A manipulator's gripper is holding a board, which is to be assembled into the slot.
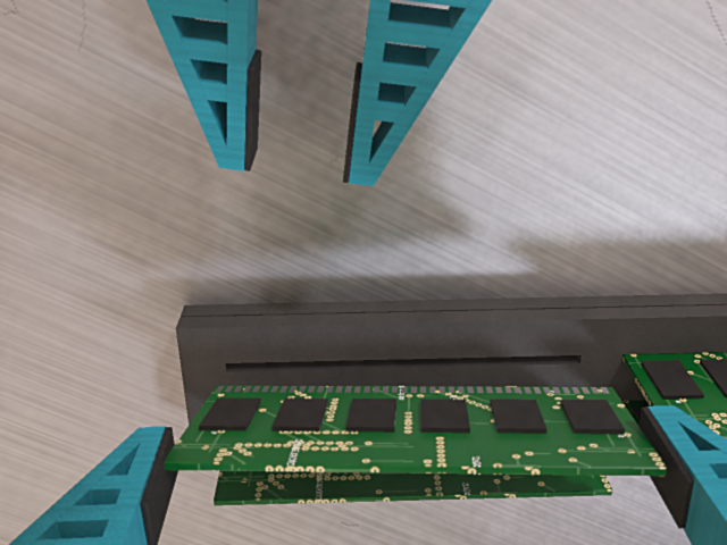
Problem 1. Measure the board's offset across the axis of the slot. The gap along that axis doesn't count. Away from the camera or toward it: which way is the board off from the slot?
toward
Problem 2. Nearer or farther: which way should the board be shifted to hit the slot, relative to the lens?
Farther
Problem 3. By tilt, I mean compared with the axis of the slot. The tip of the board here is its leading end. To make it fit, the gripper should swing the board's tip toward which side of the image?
Left
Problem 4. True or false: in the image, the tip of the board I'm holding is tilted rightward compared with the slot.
True
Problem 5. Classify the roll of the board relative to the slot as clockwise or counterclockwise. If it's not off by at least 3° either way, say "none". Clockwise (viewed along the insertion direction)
none
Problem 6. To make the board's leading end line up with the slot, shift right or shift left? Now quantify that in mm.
Left, 0.8 mm
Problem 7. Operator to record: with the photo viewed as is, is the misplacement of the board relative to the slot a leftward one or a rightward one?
Rightward
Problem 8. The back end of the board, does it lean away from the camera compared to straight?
No
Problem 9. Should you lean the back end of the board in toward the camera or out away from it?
away
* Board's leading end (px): [411, 389]
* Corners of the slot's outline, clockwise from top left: [230, 363], [576, 355], [575, 363], [231, 371]
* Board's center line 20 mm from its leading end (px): [410, 427]
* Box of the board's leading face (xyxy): [225, 385, 602, 393]
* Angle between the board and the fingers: 13°
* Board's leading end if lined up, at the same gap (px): [410, 411]
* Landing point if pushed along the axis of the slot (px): [404, 342]
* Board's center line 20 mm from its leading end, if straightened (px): [419, 448]
